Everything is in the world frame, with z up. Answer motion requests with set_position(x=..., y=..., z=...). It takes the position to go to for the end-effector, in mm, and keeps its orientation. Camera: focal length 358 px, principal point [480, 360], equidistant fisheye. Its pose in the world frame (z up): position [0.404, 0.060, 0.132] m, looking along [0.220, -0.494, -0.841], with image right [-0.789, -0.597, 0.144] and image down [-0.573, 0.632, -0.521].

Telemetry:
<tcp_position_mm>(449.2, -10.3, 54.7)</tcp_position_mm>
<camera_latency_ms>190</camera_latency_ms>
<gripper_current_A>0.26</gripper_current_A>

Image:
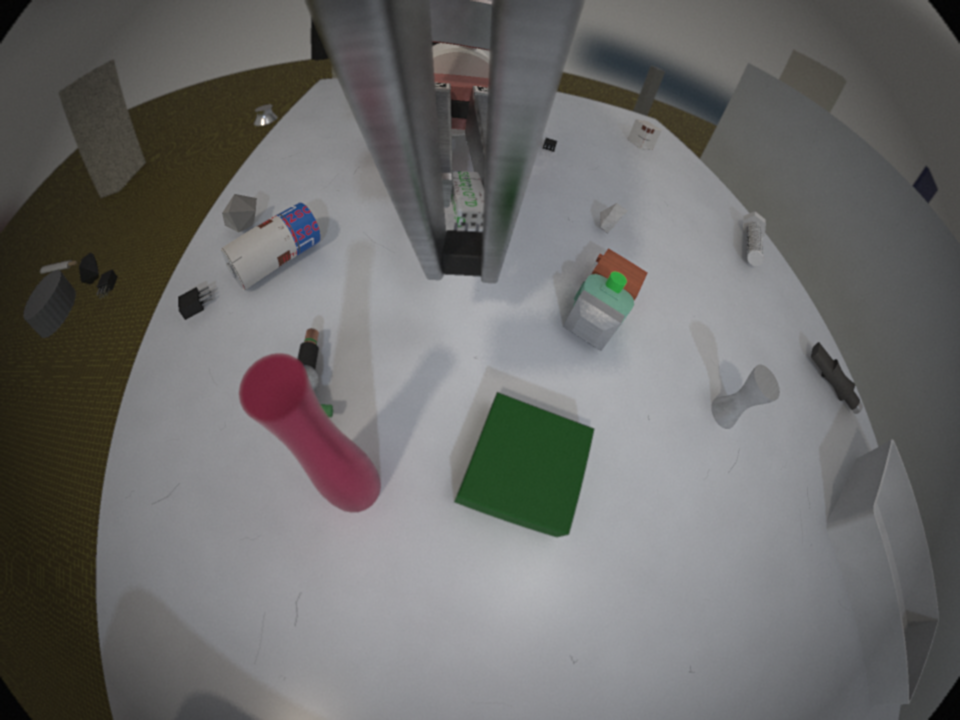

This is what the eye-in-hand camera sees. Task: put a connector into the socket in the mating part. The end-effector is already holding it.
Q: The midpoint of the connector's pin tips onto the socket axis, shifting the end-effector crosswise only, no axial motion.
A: set_position(x=447.0, y=-12.5, z=54.4)
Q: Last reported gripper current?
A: 0.26 A
